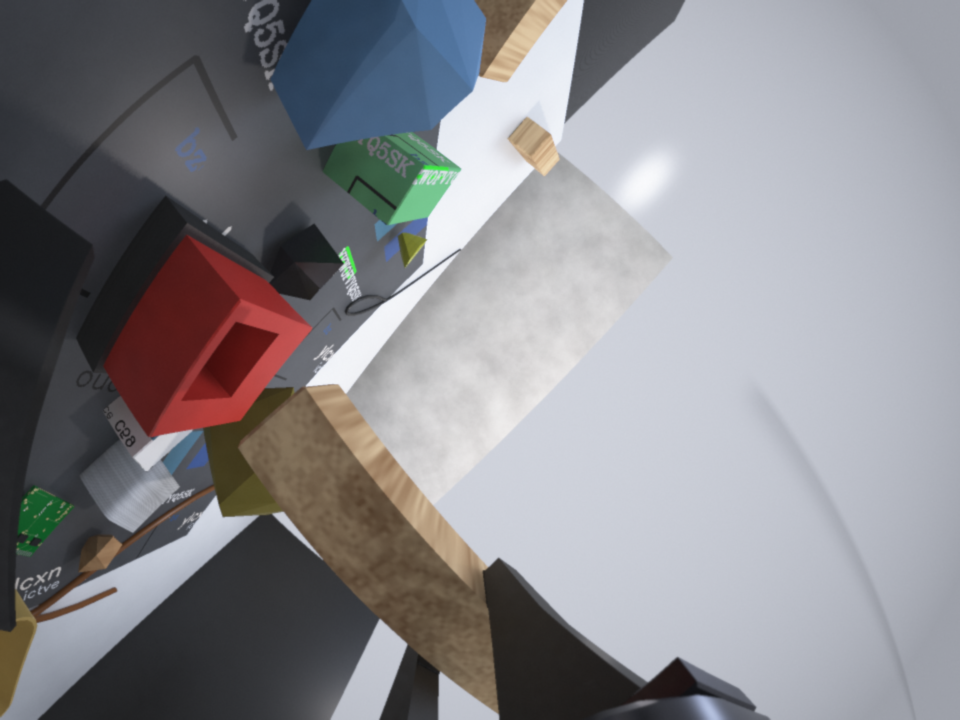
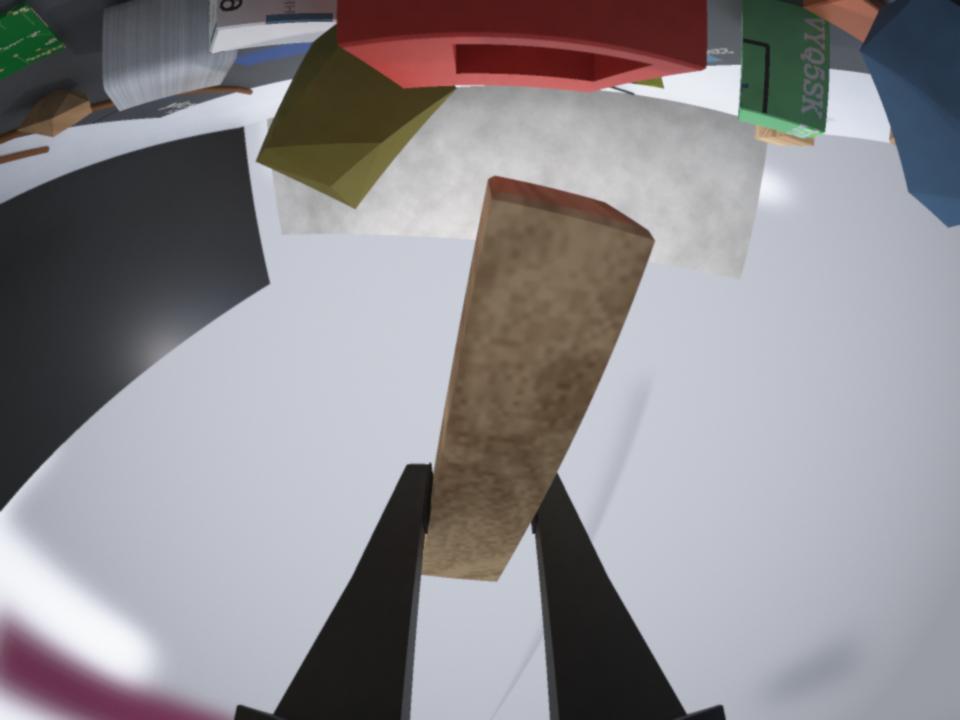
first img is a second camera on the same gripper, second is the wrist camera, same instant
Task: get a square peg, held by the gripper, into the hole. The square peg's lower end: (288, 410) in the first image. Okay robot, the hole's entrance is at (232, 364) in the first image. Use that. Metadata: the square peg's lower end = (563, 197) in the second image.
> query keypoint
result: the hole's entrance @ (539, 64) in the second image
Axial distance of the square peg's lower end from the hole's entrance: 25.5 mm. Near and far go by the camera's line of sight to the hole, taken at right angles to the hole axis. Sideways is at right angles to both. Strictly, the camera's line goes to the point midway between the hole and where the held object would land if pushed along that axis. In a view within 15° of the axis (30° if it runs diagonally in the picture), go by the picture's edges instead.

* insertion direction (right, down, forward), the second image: [0.00, -0.83, -0.56]

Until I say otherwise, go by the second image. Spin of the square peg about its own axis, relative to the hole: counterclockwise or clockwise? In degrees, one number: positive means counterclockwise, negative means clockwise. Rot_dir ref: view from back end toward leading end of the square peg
2
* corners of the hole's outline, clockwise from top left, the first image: (235, 321), (279, 334), (231, 397), (180, 401)
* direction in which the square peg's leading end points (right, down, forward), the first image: [-0.61, -0.79, -0.01]
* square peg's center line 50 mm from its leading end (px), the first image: (393, 543)
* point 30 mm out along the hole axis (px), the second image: (534, 215)

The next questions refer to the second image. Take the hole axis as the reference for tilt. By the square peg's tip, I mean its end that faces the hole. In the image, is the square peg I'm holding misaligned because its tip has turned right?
Yes

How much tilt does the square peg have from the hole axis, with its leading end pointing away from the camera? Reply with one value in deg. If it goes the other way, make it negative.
2

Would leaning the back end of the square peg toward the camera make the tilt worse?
Yes
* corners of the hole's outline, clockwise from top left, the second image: (452, 44), (654, 64), (593, 81), (456, 73)
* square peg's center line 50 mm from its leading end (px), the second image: (505, 403)
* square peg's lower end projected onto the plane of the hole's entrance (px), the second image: (569, 64)

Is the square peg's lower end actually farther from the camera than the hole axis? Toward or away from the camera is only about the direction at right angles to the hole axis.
no
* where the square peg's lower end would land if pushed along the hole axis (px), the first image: (236, 353)
